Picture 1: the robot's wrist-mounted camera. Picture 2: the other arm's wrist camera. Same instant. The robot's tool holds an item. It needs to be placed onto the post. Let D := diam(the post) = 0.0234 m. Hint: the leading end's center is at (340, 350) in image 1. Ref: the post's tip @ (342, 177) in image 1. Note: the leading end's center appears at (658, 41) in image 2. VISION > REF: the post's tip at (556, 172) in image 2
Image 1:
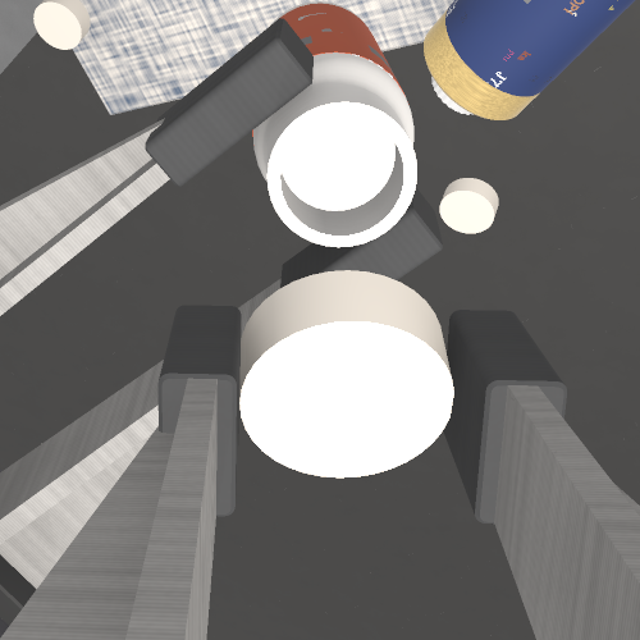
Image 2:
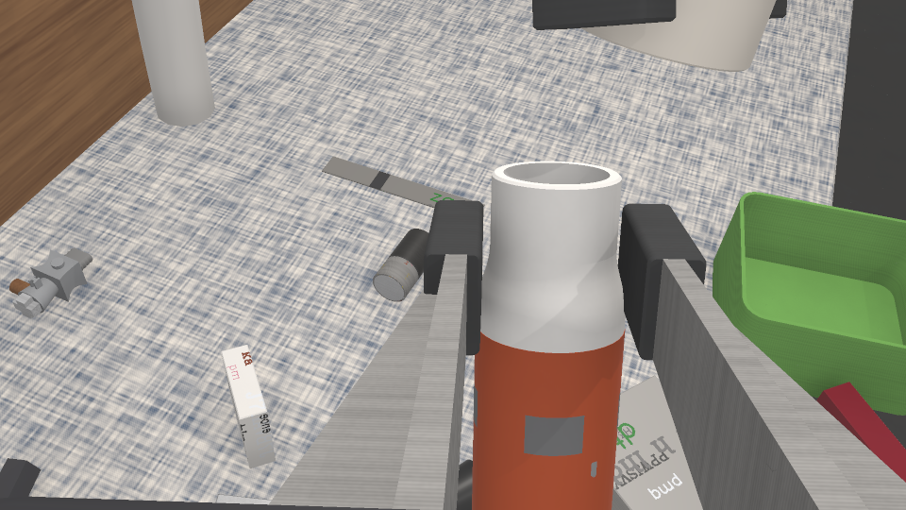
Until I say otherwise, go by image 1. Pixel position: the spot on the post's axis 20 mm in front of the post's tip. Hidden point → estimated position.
(350, 216)
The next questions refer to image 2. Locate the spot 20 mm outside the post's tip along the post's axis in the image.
(561, 59)
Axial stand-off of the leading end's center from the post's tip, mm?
24 mm
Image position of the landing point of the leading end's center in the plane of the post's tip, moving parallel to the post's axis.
(646, 189)
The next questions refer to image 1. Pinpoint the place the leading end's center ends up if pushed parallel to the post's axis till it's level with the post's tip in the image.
(331, 289)
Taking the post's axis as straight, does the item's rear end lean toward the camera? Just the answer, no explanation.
No
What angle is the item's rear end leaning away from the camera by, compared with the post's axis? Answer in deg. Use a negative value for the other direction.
16
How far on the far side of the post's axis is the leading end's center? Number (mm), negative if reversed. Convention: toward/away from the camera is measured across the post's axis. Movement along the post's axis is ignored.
18
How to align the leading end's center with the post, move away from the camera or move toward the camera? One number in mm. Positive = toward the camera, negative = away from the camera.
18
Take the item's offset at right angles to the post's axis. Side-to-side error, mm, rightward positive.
-5 mm
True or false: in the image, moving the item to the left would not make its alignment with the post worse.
False
